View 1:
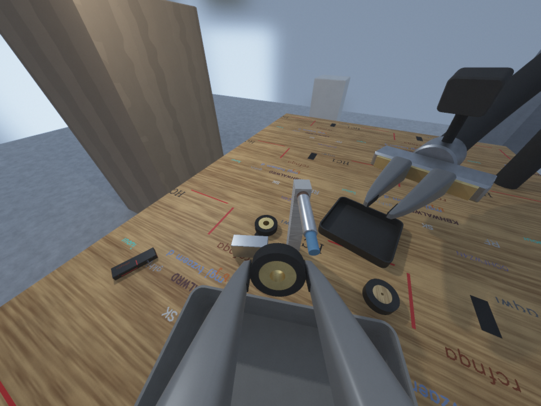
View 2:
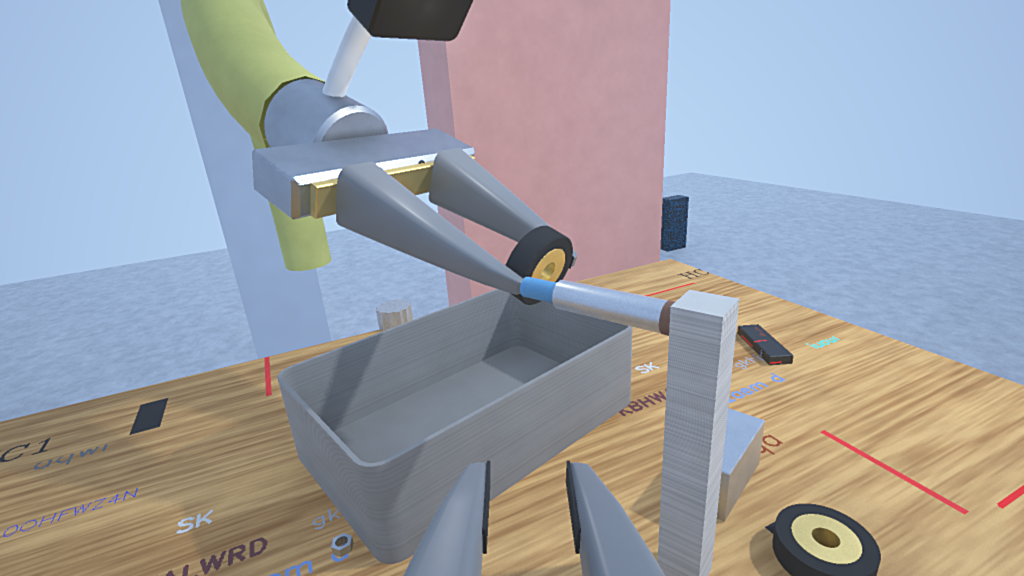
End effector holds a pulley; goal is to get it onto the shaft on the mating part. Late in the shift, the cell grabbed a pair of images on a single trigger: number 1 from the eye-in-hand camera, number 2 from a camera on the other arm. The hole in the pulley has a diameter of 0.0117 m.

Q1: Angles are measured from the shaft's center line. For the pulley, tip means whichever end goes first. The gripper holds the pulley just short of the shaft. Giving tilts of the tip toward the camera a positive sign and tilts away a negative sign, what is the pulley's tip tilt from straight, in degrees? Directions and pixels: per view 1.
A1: -20°

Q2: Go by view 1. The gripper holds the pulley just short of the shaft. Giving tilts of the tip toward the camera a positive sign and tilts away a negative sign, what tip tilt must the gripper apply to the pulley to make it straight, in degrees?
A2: +20°

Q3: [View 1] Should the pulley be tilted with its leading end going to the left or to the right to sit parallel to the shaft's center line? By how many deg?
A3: 1° left
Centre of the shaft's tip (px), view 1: [314, 252]
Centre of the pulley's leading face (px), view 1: [278, 264]
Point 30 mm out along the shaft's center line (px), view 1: [321, 289]
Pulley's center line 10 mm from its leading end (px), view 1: [277, 273]
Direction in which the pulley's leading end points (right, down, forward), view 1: [0.08, -0.37, 0.93]
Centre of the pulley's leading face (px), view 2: [548, 272]
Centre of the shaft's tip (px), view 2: [526, 286]
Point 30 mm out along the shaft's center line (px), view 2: [479, 276]
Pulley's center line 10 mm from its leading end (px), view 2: [534, 263]
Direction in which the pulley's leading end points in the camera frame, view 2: [0.71, 0.50, -0.50]
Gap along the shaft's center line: 8.5 mm
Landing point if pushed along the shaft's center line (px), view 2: [561, 274]
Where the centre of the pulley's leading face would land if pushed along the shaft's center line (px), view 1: [277, 254]
